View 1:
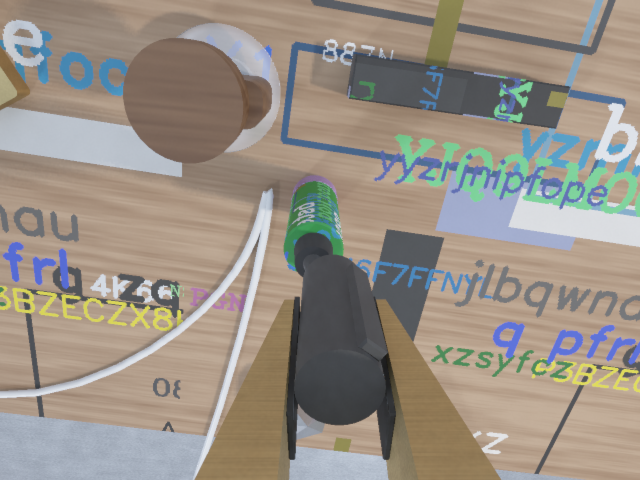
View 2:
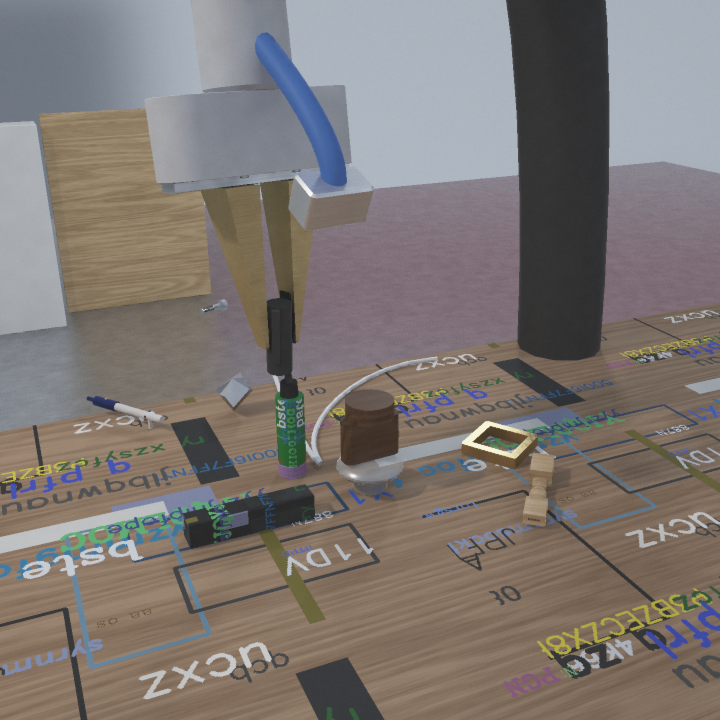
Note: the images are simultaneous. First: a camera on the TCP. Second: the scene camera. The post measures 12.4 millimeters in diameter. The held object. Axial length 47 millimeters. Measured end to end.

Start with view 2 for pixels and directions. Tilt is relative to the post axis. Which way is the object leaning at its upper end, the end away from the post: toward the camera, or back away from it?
Toward the camera

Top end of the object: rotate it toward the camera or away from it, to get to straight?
Away

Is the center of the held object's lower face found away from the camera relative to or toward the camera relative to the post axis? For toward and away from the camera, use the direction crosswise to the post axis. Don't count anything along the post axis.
Toward

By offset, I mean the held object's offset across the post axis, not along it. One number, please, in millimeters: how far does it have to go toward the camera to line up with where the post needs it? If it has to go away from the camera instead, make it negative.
-1.1 mm

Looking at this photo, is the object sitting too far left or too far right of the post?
It's sitting too far left.

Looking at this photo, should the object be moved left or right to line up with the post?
It should be moved right.
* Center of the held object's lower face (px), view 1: (332, 281)
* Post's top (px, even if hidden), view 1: (313, 273)
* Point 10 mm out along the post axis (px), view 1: (312, 290)
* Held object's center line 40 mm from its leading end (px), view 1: (338, 366)
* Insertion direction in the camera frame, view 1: [0.00, -0.41, 0.91]
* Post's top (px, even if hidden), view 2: (288, 372)
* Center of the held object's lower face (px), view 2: (279, 370)
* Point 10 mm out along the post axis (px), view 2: (287, 358)
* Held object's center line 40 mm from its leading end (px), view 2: (278, 313)
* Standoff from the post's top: 2.1 mm
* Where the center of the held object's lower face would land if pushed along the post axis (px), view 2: (279, 373)
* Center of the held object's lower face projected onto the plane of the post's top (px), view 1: (332, 278)
